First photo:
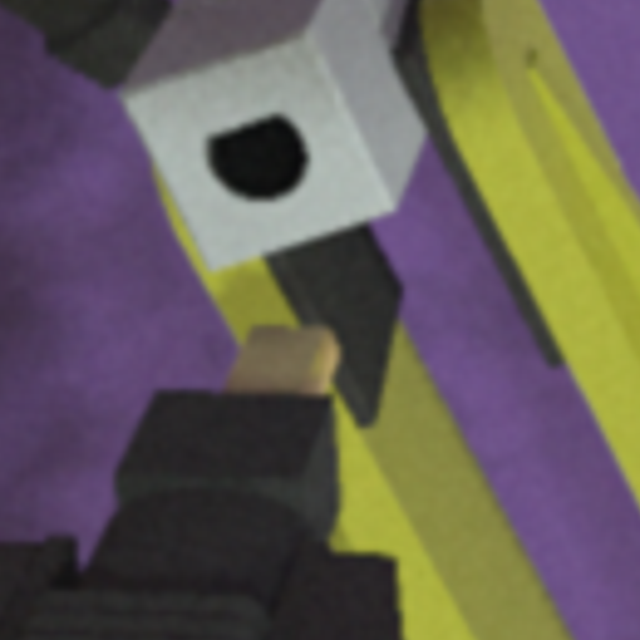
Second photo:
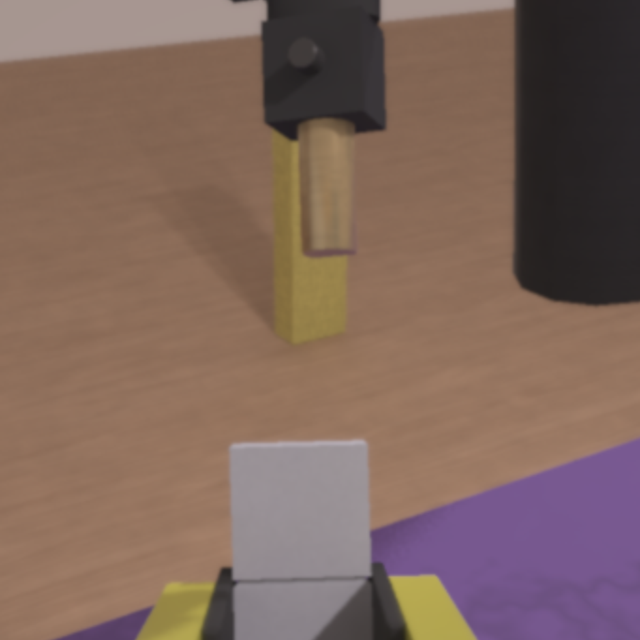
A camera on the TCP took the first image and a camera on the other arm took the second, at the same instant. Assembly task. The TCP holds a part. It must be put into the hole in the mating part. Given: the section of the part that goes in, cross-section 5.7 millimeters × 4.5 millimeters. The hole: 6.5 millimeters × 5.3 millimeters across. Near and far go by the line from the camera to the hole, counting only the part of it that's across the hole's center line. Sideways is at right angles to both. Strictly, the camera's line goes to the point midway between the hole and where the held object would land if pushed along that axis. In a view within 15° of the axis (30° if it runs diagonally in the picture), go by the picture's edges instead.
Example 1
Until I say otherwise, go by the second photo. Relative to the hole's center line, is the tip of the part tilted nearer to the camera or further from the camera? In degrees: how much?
0.0 deg
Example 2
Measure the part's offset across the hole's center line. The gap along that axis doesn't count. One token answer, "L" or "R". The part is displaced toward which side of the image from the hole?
R
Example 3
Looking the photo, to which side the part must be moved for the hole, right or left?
Left
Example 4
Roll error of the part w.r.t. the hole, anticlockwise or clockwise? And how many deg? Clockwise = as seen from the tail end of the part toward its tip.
21.2 deg clockwise
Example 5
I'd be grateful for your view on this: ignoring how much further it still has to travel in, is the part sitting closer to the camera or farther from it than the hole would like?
closer
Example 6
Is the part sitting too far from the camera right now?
No
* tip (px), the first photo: (292, 348)
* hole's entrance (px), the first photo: (256, 154)
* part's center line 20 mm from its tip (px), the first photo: (223, 510)
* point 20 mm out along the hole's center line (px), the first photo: (189, 285)
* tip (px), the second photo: (329, 253)
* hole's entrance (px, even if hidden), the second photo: (298, 444)
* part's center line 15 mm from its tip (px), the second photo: (325, 104)
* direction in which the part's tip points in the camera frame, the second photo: [0.03, 1.00, 0.02]
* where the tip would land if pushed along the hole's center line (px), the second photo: (334, 441)
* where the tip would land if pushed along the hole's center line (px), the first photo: (346, 220)
